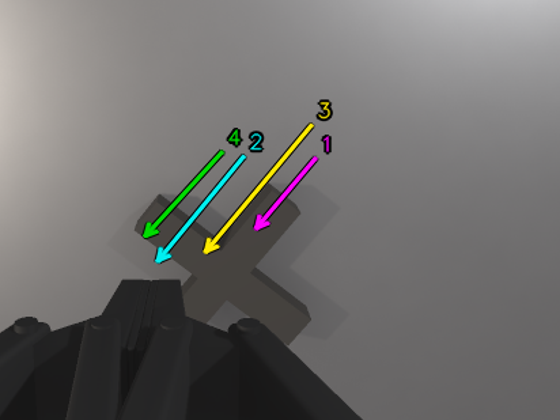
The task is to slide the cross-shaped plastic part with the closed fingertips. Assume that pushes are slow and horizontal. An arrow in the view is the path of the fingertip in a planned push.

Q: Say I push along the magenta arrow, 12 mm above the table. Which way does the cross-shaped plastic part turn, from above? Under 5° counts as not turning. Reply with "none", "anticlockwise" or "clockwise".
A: none
